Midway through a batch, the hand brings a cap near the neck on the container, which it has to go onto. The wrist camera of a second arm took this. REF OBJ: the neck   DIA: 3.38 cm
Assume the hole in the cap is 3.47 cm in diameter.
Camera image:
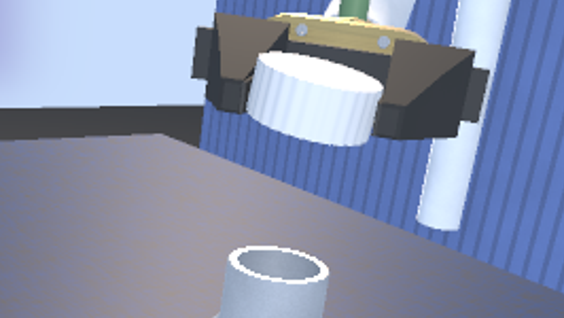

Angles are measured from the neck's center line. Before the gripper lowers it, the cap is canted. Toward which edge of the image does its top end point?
Right
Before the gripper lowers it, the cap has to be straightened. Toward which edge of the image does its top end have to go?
Left
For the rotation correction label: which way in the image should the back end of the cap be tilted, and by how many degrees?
Left, 6°
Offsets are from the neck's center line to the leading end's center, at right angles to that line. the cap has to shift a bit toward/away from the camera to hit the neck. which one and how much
toward, 9 mm
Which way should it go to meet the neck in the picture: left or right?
Left
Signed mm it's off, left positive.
-2 mm
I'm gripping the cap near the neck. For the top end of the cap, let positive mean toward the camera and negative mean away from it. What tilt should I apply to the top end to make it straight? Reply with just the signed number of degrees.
-5
